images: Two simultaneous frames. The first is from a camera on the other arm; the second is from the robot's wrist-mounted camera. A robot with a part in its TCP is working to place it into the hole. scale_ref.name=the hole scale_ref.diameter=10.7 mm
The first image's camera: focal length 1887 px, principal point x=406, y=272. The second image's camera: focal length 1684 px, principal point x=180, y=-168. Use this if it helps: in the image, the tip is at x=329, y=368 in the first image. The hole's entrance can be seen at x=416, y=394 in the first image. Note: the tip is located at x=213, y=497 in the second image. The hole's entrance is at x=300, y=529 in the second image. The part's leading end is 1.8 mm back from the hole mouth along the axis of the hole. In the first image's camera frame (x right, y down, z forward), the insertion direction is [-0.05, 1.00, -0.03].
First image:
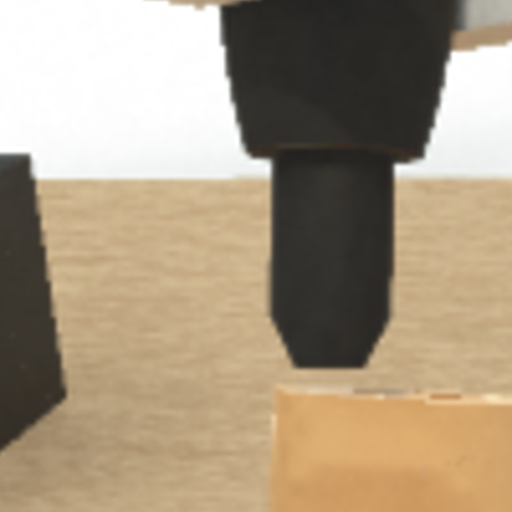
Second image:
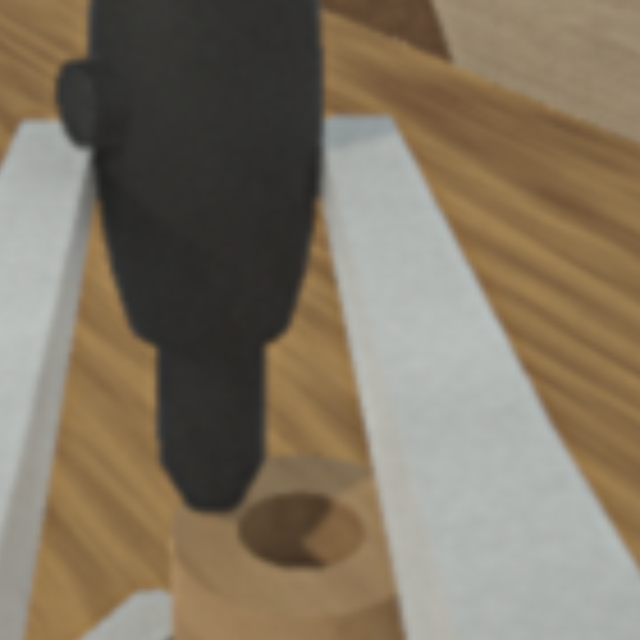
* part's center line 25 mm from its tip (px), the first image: x=337, y=41
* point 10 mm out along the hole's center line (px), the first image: x=422, y=266
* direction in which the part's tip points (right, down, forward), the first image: [-0.02, 1.00, -0.06]
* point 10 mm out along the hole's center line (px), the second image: x=299, y=421
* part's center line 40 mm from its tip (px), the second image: x=204, y=41
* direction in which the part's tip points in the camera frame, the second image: [0.02, 0.99, 0.16]
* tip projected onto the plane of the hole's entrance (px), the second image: x=213, y=516
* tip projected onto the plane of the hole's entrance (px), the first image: x=328, y=392

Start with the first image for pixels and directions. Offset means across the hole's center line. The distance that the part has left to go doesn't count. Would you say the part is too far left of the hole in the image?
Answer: Yes

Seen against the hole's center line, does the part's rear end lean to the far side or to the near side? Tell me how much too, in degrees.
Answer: far side, 2.0°

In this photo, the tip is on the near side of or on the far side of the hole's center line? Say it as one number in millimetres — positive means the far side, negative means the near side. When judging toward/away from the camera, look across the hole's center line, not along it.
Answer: -3.5

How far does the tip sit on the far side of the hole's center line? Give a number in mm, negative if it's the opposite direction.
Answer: -3.5
